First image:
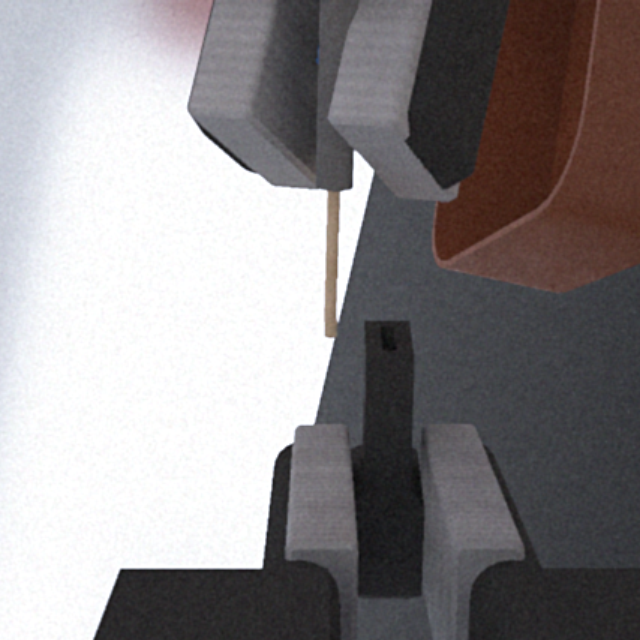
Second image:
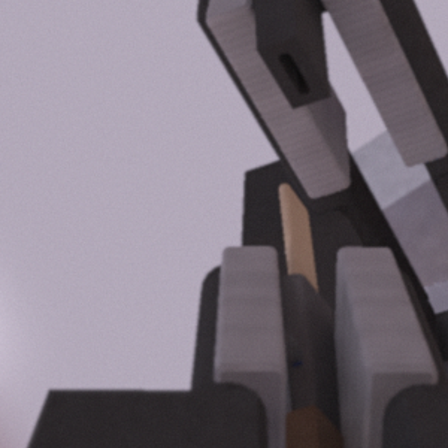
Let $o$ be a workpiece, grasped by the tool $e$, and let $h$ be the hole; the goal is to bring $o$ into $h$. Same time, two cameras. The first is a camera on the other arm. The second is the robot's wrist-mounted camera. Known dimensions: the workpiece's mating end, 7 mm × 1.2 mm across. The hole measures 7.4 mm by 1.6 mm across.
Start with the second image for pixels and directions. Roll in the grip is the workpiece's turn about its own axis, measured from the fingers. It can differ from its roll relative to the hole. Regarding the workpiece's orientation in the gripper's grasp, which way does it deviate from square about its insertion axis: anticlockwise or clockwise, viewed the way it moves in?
Anticlockwise
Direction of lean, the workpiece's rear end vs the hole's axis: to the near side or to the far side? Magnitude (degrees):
far side, 1°
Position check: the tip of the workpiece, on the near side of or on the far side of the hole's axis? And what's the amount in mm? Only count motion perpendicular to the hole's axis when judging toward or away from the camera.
far side, 15 mm
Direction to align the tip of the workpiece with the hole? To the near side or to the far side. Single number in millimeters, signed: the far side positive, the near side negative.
-15
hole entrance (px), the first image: [388, 338]
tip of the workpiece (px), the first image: [329, 324]
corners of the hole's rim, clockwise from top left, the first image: [380, 326], [394, 326], [397, 351], [382, 351]
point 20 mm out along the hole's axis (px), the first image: [392, 152]
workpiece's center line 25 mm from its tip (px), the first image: [337, 54]
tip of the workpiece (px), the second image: [293, 199]
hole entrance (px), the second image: [294, 74]
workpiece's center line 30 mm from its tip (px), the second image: [319, 417]
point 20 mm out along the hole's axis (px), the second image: [305, 205]
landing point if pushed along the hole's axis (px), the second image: [290, 158]
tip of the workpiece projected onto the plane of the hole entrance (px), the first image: [329, 389]
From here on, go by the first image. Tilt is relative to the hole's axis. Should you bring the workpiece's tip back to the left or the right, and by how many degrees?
The right, 2°
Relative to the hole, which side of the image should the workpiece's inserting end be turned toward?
Right
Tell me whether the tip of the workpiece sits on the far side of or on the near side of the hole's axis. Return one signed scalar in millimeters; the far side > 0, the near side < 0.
-14
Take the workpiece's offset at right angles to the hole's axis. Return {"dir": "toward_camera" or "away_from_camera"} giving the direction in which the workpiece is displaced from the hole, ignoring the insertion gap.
{"dir": "toward_camera"}
